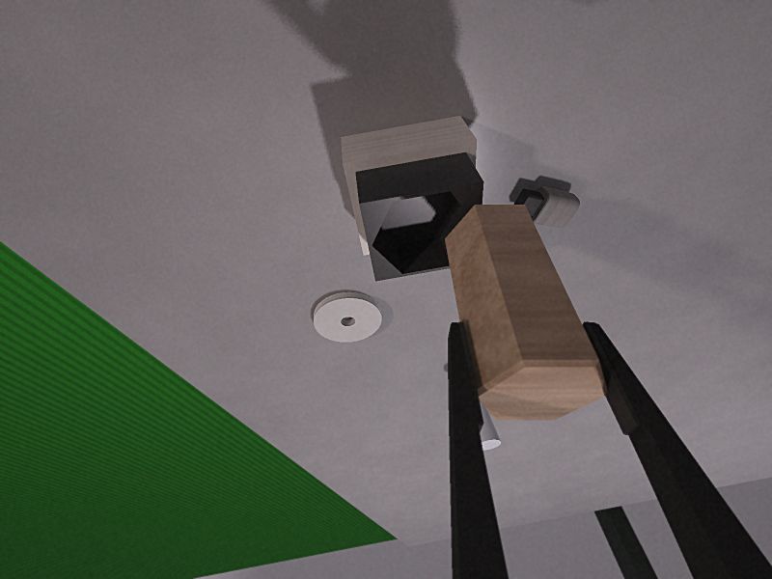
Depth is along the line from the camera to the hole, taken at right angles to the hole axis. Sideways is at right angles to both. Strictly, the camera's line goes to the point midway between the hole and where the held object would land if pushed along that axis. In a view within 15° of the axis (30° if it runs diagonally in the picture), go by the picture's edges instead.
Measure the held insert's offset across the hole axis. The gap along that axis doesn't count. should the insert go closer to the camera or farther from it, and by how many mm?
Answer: closer to the camera, 11.2 mm
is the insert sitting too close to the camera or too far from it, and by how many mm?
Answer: too far from the camera, 11.2 mm
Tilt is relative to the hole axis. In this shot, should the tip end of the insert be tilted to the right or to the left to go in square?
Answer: It should be tilted to the left.
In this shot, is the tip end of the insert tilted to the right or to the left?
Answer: It's tilted to the right.
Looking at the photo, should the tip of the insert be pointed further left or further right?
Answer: It should be pointed further left.
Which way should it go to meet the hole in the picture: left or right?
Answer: Left
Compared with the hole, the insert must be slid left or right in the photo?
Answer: Left
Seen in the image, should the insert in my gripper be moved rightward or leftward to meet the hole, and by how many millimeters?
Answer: Leftward, 23.0 mm
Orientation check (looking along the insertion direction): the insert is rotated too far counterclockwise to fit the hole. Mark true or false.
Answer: False
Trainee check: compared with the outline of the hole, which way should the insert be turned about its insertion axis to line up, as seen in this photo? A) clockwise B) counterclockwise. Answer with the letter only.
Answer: B
